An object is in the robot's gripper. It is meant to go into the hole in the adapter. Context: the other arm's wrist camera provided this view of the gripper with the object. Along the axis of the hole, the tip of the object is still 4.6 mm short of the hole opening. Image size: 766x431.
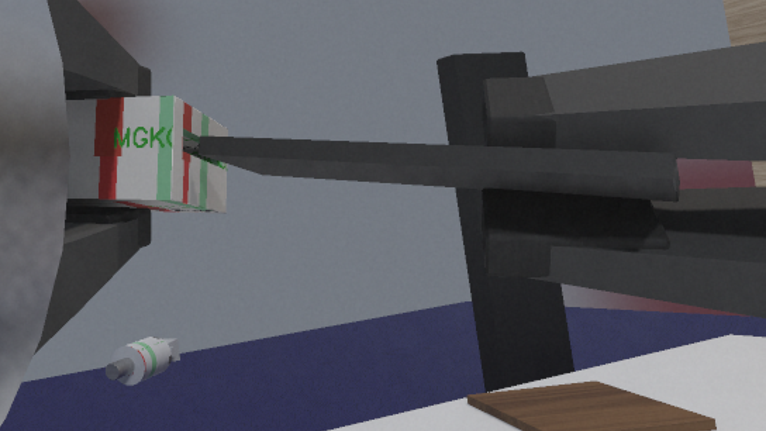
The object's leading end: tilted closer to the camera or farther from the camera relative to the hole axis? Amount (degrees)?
13° farther
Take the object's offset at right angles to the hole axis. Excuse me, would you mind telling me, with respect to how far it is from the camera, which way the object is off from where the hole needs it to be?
Too far from the camera
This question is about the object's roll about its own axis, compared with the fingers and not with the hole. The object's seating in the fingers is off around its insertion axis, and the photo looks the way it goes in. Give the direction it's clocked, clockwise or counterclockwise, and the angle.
clockwise, 31°
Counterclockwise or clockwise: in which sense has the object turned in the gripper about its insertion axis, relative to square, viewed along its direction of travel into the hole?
Clockwise
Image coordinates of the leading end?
(232, 156)
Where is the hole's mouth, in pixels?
(204, 150)
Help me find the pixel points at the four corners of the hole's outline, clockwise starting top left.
(183, 128), (223, 149), (222, 168), (182, 151)
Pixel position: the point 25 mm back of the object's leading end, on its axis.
(351, 162)
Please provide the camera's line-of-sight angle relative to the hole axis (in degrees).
75
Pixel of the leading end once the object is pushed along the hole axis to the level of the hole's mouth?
(210, 156)
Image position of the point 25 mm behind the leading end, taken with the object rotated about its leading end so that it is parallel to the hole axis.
(358, 156)
